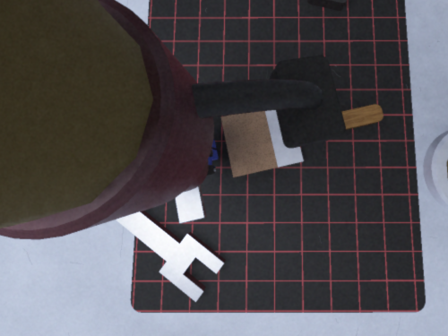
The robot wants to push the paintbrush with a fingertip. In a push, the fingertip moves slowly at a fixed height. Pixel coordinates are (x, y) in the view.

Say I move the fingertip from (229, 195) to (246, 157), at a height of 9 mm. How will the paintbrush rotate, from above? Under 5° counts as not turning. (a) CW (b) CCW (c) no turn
a
